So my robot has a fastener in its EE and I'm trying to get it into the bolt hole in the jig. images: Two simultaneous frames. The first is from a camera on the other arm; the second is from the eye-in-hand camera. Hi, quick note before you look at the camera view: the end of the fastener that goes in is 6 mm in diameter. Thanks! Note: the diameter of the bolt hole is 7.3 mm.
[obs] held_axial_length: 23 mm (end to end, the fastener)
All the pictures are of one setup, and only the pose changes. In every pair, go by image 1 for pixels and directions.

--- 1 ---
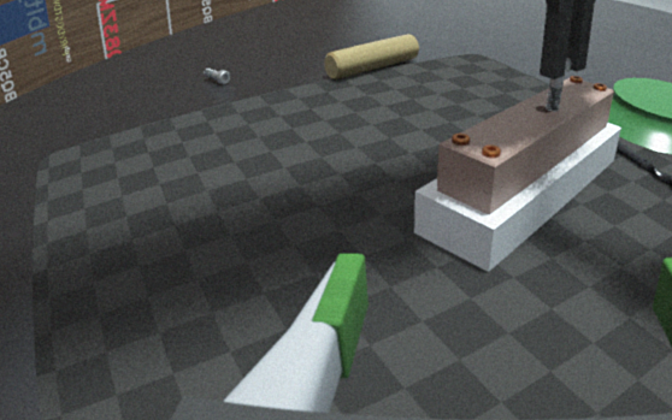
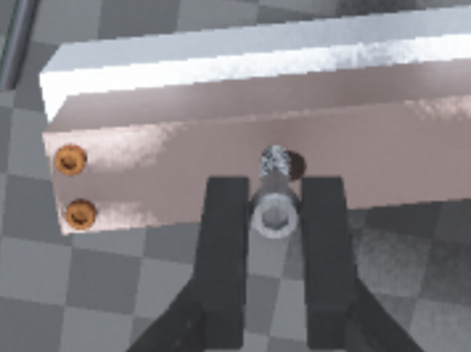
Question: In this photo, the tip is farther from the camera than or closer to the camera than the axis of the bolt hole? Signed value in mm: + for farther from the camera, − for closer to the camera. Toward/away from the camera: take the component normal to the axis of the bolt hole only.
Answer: 1.3

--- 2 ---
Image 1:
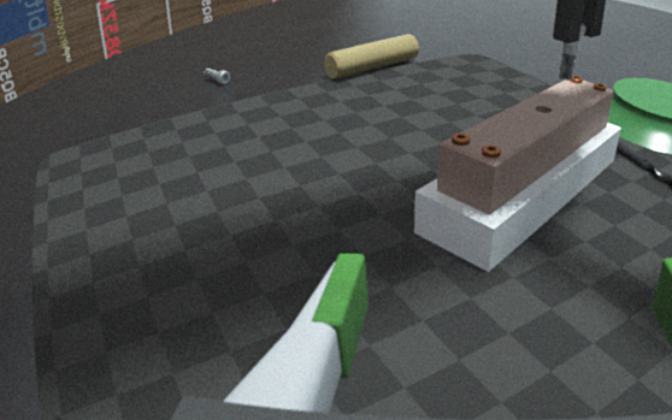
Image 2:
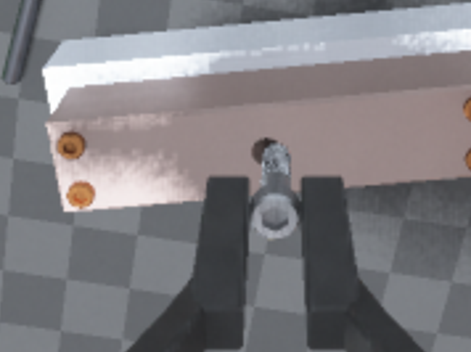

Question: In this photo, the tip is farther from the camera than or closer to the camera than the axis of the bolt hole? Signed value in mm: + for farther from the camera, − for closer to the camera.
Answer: -6.8

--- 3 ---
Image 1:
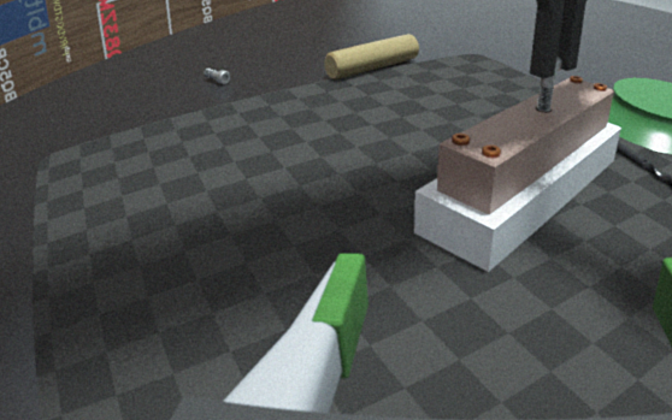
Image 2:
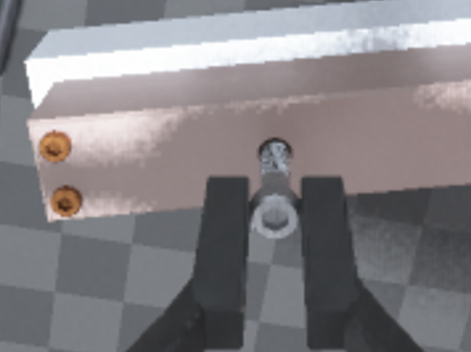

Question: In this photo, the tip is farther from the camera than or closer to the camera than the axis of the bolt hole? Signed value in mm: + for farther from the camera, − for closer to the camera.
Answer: 0.0

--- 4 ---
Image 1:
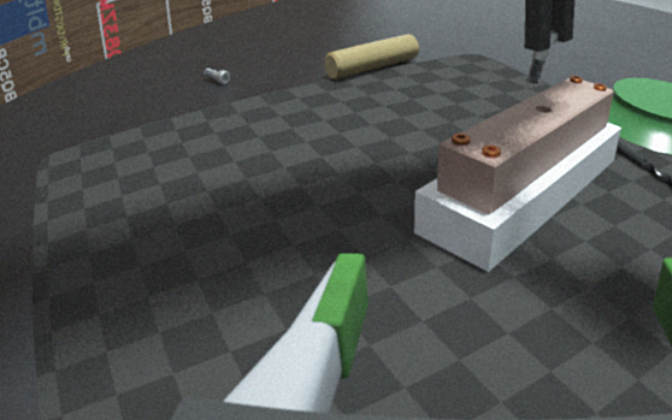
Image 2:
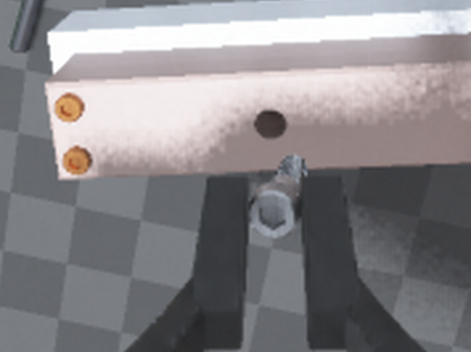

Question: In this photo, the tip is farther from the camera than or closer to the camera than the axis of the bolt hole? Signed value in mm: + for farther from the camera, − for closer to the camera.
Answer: -3.0

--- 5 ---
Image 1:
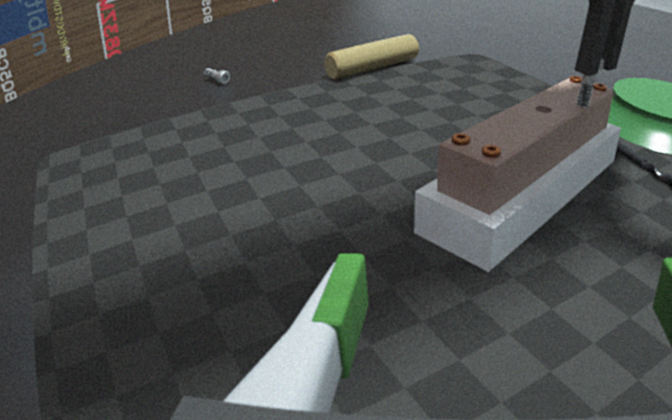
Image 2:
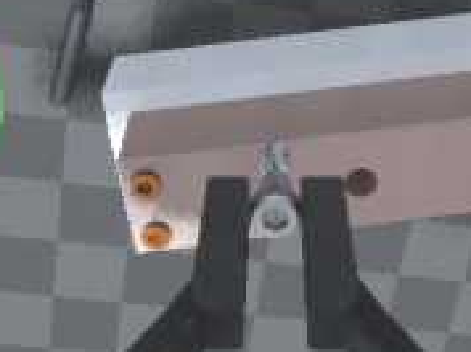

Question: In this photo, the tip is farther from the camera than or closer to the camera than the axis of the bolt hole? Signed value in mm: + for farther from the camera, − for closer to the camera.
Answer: 11.9
